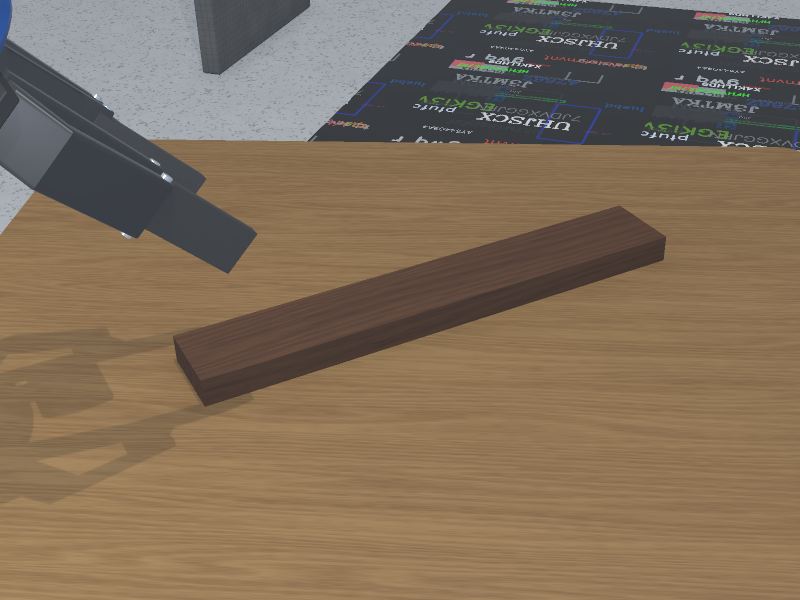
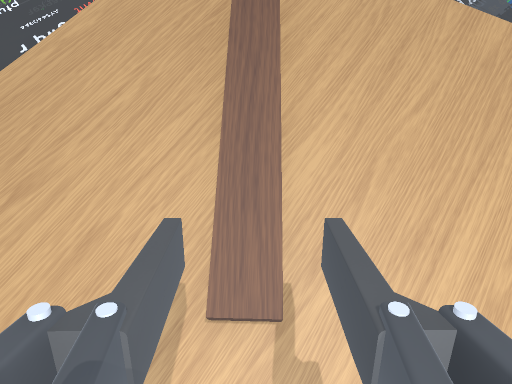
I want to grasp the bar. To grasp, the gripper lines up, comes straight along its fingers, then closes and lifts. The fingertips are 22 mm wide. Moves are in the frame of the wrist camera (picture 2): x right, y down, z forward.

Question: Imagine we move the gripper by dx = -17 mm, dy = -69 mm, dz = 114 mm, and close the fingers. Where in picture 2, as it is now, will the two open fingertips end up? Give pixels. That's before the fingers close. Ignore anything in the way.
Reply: [193, 124] and [269, 124]

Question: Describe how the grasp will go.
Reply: A finger hits the bar on the way in.

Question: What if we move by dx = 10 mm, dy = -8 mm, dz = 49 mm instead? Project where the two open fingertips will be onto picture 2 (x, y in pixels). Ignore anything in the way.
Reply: [220, 215] and [322, 215]

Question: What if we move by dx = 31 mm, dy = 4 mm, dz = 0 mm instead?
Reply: [260, 252] and [399, 252]

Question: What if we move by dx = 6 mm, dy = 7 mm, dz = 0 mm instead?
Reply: [198, 261] and [337, 260]

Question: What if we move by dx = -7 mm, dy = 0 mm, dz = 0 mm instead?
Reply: [165, 243] and [305, 243]

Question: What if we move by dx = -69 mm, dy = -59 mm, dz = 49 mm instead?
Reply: [74, 119] and [176, 120]

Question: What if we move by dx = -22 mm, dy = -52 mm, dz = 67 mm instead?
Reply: [169, 138] and [263, 138]

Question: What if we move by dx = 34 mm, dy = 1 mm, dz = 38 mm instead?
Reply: [267, 234] and [376, 234]

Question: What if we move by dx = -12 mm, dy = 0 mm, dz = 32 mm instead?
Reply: [173, 233] and [286, 233]
